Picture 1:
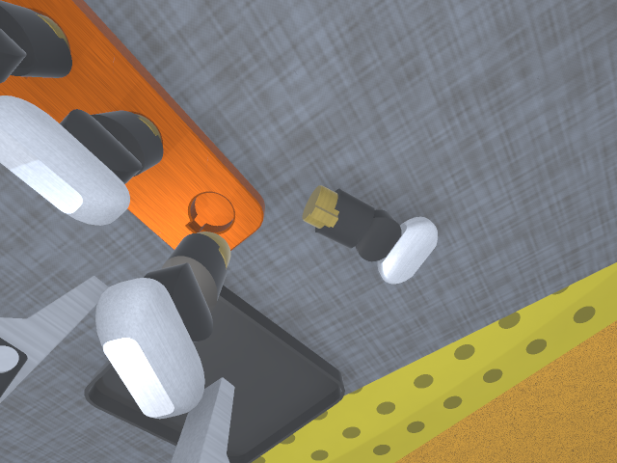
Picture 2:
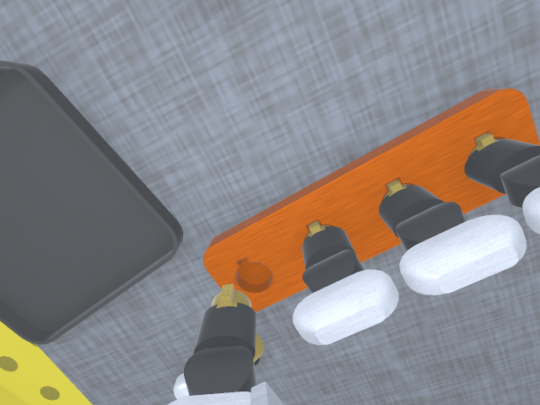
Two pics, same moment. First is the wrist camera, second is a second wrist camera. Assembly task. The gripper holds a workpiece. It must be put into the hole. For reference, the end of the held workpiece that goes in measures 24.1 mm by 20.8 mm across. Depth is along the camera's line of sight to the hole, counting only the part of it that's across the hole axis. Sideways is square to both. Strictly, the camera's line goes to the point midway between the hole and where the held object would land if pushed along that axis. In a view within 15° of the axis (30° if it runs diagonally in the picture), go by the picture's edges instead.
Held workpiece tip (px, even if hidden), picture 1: (208, 251)
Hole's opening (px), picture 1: (211, 213)
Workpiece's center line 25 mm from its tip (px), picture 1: (193, 279)
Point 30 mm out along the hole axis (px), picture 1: (196, 239)
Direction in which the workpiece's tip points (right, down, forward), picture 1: [-0.07, -0.39, 0.92]
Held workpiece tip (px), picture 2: (231, 304)
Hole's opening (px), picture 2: (254, 278)
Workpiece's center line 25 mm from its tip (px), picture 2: (226, 342)
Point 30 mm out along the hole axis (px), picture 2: (249, 313)
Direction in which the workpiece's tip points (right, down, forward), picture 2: [-0.02, -0.36, 0.93]
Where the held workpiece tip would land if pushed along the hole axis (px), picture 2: (237, 279)
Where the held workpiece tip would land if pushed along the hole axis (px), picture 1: (218, 231)

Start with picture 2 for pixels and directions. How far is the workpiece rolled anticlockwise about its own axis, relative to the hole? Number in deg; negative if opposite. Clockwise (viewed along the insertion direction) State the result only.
-26

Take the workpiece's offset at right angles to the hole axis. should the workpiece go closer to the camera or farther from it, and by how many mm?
closer to the camera, 2.4 mm

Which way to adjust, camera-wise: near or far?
Near.

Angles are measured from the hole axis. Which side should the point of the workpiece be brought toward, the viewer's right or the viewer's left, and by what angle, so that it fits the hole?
The viewer's right, 2°

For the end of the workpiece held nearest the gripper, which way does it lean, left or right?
right

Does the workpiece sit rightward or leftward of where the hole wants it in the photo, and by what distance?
Leftward, 9.7 mm

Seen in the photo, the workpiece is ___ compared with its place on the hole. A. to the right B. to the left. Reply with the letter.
B
